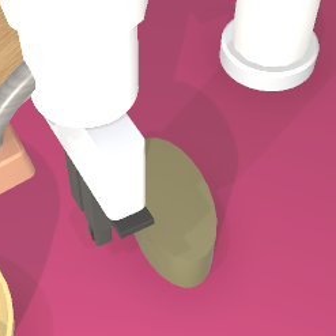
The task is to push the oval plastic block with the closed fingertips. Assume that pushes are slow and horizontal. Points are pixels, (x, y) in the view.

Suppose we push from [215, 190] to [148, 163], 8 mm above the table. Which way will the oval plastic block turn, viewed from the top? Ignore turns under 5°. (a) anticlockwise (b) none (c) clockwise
a

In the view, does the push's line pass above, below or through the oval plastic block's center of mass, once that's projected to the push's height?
Above it

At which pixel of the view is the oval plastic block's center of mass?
[170, 211]

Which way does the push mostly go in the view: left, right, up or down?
left
